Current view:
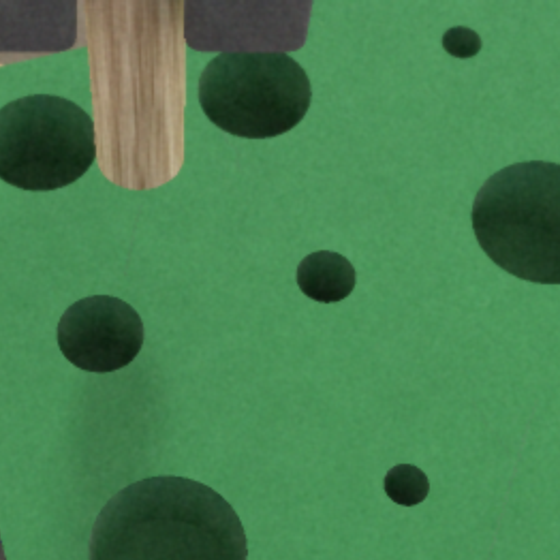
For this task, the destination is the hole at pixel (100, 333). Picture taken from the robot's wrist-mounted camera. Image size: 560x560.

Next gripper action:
Swing the held cylinder's top 5 deg to the near side, pivoting on its tip. Shift the held cylinder 4.6 mm left and 15.3 mm to the near side. Then slide it straight in.
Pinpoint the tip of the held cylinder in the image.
(140, 154)
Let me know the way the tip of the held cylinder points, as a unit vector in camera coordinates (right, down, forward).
[0.03, 0.43, 0.90]
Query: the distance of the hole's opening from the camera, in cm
15.4 cm
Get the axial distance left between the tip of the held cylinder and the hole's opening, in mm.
11.6 mm
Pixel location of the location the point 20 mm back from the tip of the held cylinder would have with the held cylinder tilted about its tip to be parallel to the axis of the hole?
(141, 26)
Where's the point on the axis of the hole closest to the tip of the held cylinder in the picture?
(98, 279)
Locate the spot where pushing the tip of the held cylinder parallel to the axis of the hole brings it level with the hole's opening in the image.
(139, 215)
